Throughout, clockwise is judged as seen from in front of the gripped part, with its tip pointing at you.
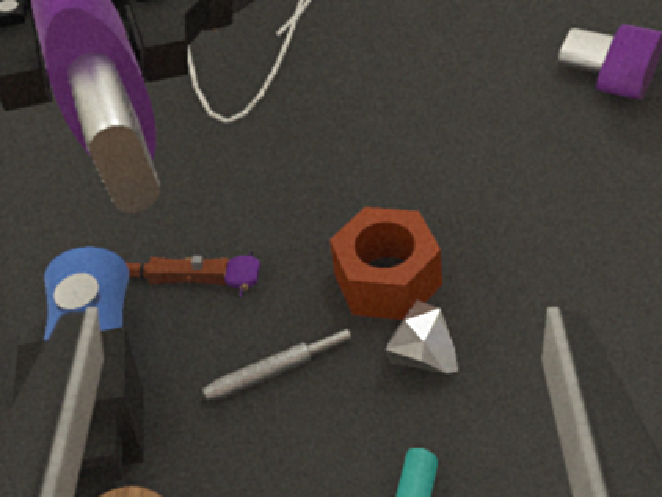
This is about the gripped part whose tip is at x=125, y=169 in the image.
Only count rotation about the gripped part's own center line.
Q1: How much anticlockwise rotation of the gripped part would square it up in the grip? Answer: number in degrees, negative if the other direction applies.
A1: -12

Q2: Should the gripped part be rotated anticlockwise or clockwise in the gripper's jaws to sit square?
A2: clockwise
